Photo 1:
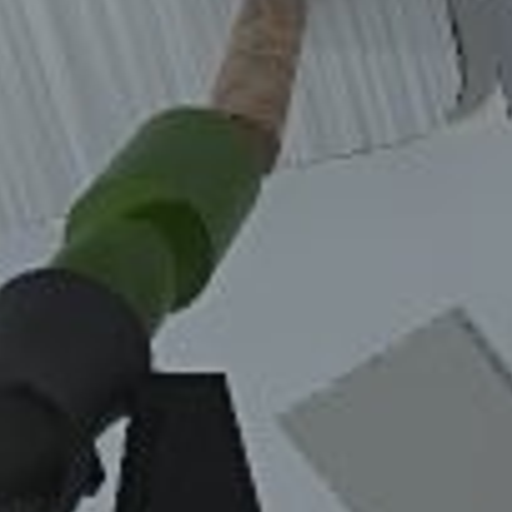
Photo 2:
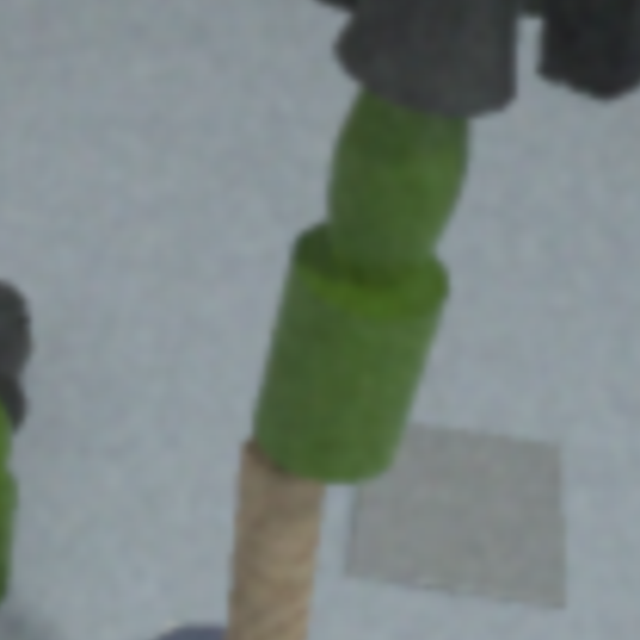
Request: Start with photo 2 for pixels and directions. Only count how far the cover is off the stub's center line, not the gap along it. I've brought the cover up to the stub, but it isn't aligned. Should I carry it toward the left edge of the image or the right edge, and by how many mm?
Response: The left edge, 3.5 mm
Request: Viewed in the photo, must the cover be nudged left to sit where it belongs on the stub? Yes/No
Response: Yes
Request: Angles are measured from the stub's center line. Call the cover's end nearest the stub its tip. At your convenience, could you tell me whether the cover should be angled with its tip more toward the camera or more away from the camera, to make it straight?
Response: Toward
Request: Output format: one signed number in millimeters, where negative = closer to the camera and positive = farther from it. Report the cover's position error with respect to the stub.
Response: -1.6
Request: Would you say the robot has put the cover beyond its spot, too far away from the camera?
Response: No
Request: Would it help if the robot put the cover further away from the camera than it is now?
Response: Yes
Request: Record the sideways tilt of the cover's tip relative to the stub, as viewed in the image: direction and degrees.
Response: Left, 6.6°
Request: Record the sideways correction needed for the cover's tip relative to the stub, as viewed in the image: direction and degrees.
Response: Right, 6.6°
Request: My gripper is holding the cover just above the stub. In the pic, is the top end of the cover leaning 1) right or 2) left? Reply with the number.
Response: 1
